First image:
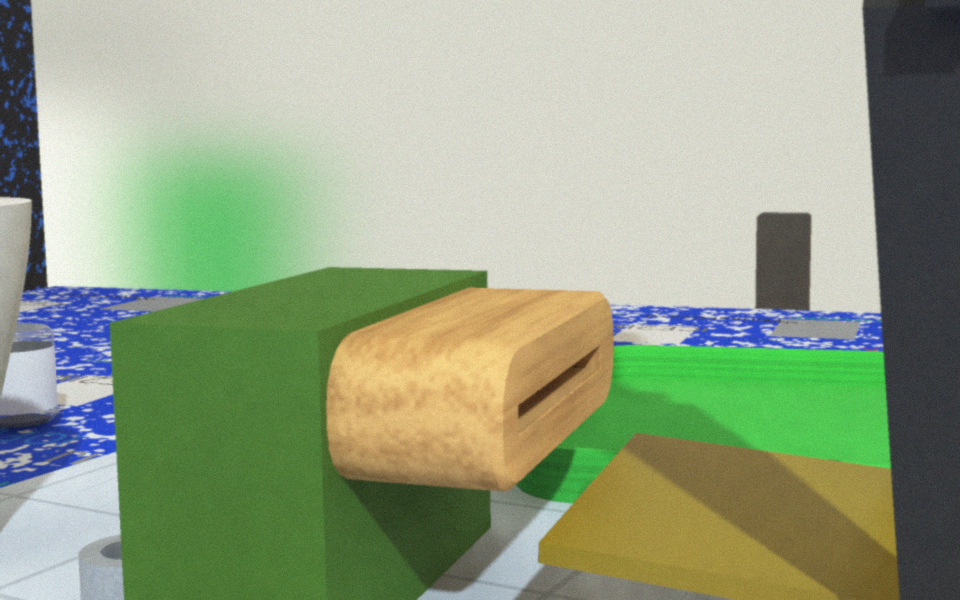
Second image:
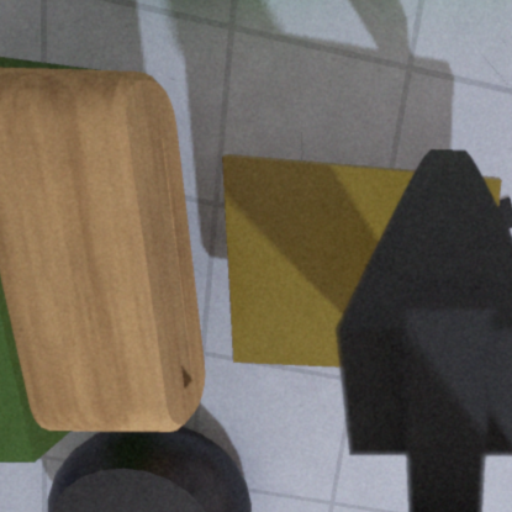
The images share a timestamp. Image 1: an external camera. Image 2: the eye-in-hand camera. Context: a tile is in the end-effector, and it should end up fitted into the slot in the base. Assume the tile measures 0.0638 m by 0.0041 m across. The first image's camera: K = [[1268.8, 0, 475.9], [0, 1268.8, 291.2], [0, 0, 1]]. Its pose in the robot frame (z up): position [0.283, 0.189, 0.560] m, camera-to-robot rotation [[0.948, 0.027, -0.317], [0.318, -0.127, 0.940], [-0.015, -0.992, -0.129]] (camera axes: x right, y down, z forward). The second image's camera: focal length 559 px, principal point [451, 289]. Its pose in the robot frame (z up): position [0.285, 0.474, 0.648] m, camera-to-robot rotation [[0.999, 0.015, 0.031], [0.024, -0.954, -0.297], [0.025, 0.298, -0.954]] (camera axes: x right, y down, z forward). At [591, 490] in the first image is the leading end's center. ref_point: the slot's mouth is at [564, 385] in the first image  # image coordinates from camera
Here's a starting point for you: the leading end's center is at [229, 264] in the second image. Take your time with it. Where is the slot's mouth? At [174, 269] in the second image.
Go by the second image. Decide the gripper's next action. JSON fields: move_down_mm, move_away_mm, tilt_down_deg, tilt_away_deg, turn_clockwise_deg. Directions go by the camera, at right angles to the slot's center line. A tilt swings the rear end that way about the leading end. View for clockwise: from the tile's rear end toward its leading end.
{"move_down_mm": 1.7, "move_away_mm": -20.7, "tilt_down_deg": -3, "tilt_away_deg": -4, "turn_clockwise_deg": 5}
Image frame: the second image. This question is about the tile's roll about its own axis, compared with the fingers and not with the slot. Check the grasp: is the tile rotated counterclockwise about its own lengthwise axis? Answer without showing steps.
no
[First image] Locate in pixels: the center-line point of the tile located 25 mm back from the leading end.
[715, 510]
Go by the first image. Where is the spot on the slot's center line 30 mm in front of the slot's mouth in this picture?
[712, 392]
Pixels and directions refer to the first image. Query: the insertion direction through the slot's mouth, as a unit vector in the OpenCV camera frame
[-0.95, -0.03, 0.32]
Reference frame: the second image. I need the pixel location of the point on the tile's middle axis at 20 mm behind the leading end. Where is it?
[299, 268]
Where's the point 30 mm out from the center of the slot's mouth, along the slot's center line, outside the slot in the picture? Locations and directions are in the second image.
[291, 271]
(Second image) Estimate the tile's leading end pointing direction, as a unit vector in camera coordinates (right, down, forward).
[-0.99, -0.06, -0.11]
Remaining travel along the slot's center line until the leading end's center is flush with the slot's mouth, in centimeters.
0.66 cm
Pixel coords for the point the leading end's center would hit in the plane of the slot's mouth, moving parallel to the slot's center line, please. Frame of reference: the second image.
[207, 264]
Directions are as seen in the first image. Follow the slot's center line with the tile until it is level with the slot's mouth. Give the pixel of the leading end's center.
[560, 488]
